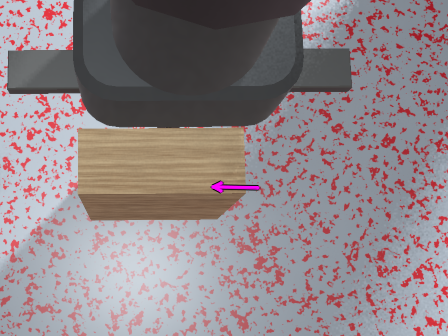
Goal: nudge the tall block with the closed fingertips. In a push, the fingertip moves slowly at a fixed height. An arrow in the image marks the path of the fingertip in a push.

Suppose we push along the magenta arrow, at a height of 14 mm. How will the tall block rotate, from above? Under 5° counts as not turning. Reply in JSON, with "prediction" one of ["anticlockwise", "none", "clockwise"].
{"prediction": "none"}
